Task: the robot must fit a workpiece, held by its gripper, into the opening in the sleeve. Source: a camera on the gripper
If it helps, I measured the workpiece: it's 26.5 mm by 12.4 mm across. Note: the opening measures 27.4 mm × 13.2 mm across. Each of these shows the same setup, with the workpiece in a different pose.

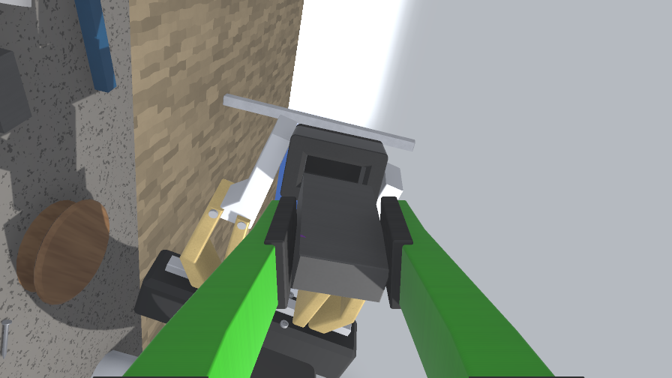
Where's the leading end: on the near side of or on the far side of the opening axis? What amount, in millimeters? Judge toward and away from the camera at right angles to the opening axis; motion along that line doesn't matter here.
2.1 mm to the near side
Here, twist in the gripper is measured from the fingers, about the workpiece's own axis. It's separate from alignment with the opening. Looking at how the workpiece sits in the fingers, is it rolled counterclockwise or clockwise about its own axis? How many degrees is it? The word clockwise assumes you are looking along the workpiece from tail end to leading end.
14 degrees clockwise
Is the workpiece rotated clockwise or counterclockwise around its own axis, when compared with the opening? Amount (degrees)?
1 degree clockwise
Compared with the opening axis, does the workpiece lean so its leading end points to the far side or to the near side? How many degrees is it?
9 degrees to the near side
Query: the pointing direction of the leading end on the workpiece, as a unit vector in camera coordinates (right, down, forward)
[-0.04, -0.47, 0.88]

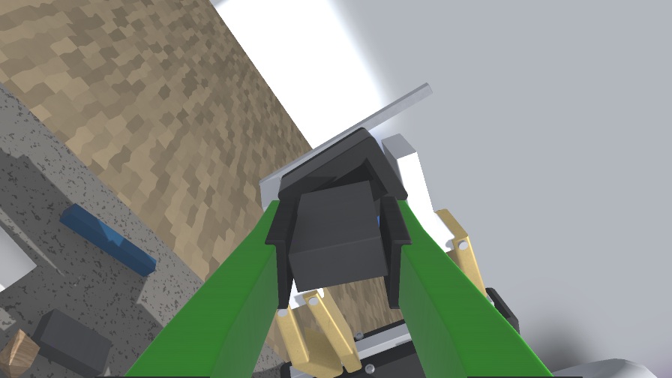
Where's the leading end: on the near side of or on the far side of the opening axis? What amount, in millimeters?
0.7 mm to the far side
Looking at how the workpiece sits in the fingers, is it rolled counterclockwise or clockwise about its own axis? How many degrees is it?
12 degrees counterclockwise
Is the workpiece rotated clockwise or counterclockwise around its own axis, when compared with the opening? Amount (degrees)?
19 degrees clockwise
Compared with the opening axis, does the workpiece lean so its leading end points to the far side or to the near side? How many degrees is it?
2 degrees to the near side
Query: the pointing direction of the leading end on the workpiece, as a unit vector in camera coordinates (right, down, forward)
[0.00, -0.32, 0.95]

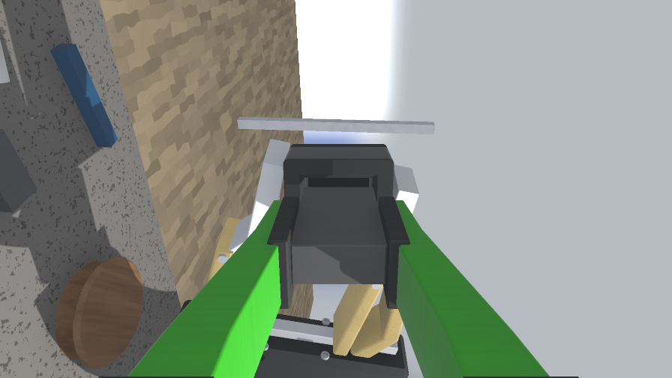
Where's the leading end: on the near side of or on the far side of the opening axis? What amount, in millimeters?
0.0 mm
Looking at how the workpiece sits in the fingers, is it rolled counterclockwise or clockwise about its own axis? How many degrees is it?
0 degrees
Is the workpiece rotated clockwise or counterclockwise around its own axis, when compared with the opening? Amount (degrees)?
0 degrees
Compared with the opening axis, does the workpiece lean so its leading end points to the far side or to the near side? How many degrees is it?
0 degrees
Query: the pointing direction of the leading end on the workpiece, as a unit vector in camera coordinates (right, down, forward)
[0.00, -0.32, 0.95]

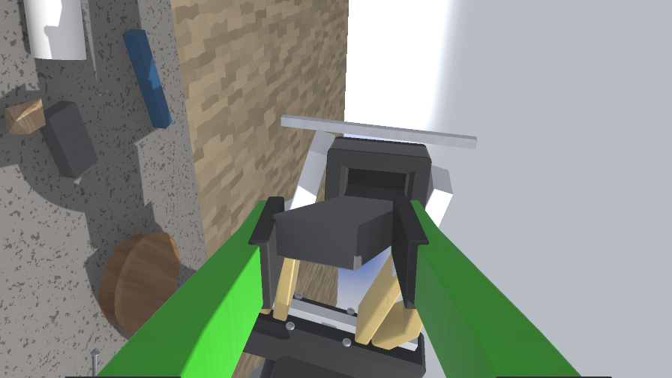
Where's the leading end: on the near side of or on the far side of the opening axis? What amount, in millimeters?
4.5 mm to the far side
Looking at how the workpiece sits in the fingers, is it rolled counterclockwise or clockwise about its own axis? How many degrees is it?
3 degrees clockwise
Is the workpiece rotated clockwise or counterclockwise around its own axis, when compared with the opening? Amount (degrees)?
4 degrees counterclockwise
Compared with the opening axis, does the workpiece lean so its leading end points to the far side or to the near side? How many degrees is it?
10 degrees to the far side
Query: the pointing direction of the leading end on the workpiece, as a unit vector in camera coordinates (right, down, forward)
[0.41, -0.09, 0.91]

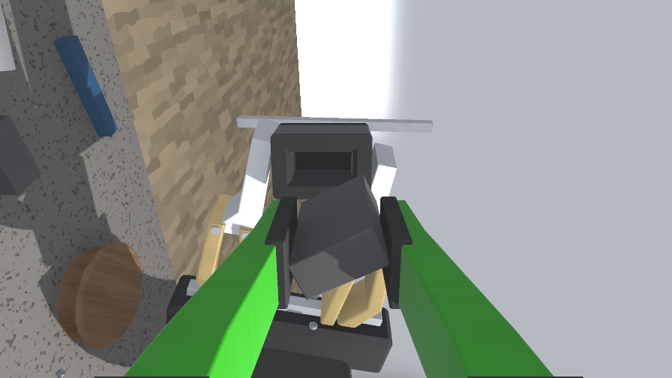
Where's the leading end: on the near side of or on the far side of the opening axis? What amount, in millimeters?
5.8 mm to the far side
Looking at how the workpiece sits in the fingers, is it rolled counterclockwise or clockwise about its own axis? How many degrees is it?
26 degrees counterclockwise
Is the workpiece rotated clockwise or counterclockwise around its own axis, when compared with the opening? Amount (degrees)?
26 degrees counterclockwise
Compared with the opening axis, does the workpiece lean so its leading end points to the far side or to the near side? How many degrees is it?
0 degrees
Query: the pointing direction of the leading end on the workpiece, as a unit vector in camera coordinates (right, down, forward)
[0.00, -0.32, 0.95]

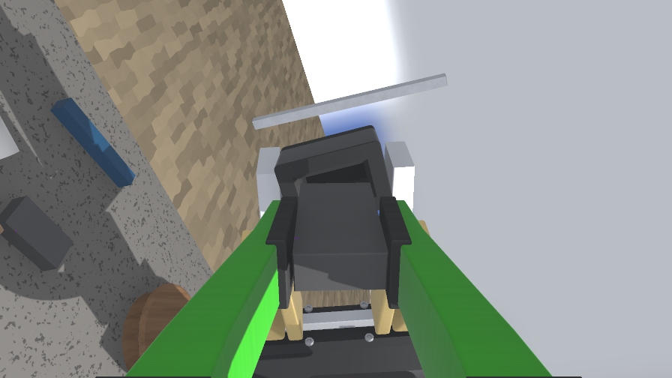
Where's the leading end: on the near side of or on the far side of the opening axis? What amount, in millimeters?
0.0 mm
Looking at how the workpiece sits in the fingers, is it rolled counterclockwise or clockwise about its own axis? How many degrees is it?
0 degrees
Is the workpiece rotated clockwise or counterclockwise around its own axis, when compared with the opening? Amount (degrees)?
15 degrees clockwise
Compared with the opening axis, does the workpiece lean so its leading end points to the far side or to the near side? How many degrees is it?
2 degrees to the near side
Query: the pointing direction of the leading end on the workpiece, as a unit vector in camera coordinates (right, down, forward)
[-0.03, -0.39, 0.92]

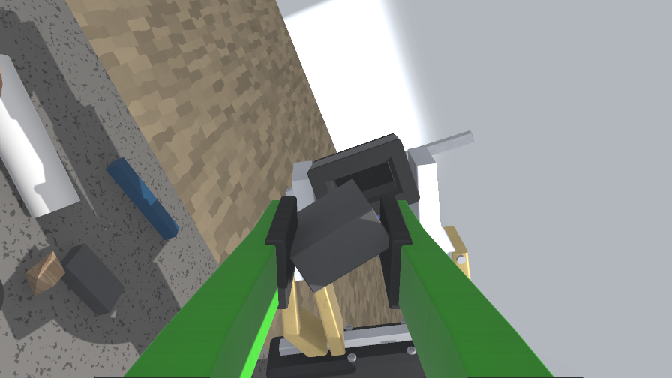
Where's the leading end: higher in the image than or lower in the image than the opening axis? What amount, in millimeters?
3.7 mm lower
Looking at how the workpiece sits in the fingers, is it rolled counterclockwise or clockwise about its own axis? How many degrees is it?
31 degrees counterclockwise
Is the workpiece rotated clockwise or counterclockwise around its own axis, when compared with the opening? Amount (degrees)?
11 degrees counterclockwise
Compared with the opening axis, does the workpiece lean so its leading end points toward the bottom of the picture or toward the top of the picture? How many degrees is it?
2 degrees down
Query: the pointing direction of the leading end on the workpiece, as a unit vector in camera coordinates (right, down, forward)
[-0.08, -0.18, 0.98]

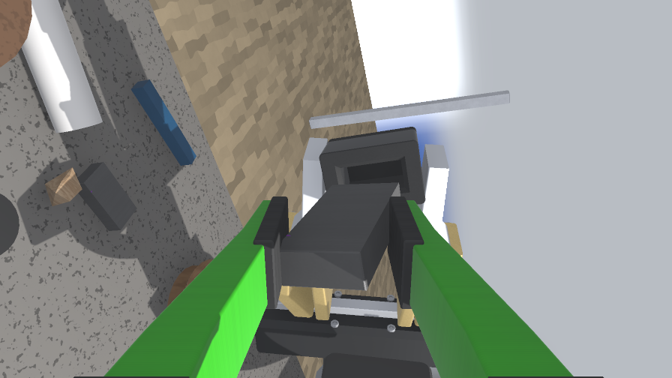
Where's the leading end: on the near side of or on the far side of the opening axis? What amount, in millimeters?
2.3 mm to the near side
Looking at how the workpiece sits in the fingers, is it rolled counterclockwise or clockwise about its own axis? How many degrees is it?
10 degrees counterclockwise
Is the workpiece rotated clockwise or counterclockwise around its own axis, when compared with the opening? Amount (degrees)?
1 degree clockwise
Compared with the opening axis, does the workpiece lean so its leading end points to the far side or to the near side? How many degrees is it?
5 degrees to the near side
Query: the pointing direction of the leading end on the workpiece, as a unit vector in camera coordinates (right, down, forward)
[0.32, -0.38, 0.87]
